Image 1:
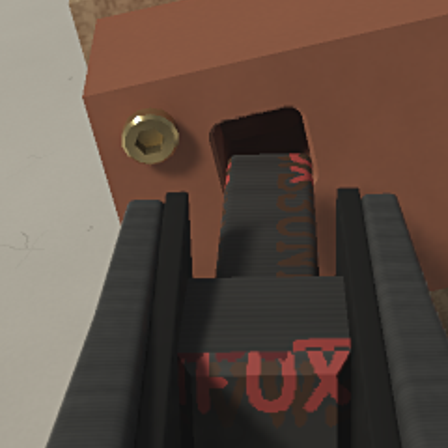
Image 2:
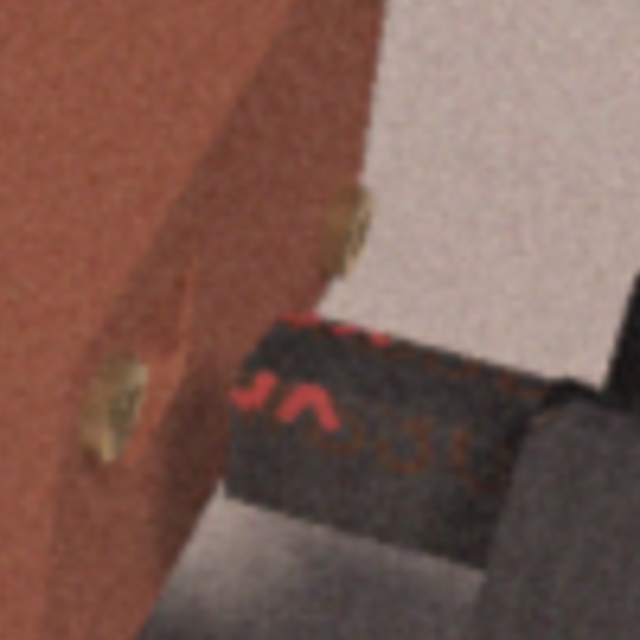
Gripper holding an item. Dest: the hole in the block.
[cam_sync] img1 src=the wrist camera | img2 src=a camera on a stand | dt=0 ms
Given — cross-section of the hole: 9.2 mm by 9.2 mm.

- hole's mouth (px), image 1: [264, 155]
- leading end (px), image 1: [270, 192]
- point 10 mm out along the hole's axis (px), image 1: [273, 212]
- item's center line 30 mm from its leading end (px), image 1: [265, 407]
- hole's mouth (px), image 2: [159, 360]
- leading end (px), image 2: [260, 403]
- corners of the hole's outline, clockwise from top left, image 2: [198, 240], [182, 376], [121, 481], [136, 345]
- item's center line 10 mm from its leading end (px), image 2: [441, 453]
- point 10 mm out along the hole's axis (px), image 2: [342, 416]
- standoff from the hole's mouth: 6 mm
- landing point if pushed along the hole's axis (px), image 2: [158, 372]
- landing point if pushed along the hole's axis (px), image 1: [265, 161]
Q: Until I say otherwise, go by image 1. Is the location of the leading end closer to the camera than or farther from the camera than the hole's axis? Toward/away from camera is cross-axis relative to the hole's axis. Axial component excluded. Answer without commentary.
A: farther
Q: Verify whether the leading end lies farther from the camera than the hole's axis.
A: yes
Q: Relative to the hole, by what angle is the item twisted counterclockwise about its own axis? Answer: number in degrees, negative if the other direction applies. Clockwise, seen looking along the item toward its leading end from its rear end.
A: -11
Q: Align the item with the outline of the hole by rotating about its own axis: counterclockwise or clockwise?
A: counterclockwise
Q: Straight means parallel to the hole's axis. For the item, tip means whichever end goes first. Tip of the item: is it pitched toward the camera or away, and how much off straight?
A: Away, 6°
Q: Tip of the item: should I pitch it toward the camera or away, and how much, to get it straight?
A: Toward, 6°
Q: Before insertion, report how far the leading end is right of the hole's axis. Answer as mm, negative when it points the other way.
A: 0
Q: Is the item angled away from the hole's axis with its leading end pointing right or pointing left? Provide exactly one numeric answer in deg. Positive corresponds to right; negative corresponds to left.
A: 5
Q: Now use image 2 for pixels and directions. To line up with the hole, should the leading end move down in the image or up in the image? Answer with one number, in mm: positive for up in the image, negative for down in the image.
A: 1
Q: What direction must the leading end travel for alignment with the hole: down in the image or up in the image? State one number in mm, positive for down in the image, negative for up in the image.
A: -1
